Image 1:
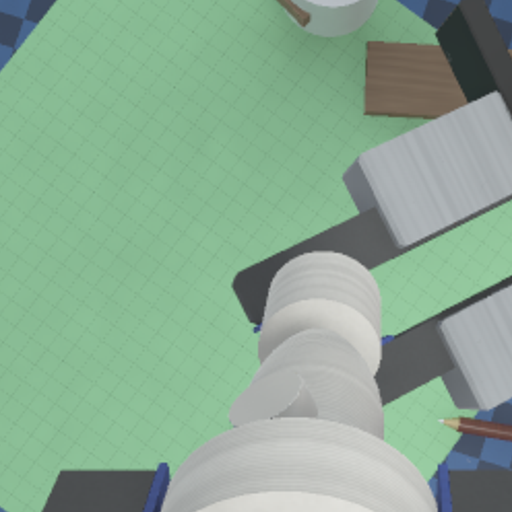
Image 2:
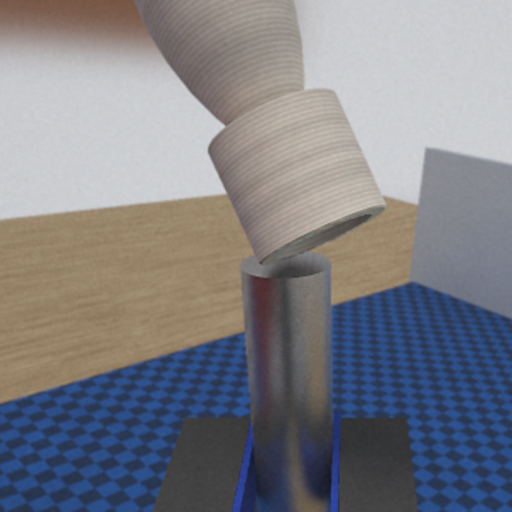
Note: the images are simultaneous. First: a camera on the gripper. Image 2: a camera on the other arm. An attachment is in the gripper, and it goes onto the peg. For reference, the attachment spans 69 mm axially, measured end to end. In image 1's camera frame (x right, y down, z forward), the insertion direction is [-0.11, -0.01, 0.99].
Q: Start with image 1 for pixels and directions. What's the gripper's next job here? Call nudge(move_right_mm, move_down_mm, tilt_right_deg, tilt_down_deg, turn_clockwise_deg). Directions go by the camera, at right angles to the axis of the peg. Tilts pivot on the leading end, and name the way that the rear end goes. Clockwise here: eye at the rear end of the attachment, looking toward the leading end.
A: nudge(-1.4, 7.4, 7, -31, 0)
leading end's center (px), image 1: [324, 301]
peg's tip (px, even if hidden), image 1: [314, 343]
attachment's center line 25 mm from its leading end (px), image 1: [316, 382]
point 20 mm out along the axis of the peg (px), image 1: [323, 344]
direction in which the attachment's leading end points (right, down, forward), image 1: [0.02, -0.53, 0.84]
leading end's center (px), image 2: [323, 237]
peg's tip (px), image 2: [285, 263]
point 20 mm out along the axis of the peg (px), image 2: [279, 122]
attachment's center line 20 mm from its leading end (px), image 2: [262, 103]
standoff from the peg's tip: 5 mm
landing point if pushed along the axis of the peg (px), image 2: [324, 273]
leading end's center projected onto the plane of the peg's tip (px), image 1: [322, 302]
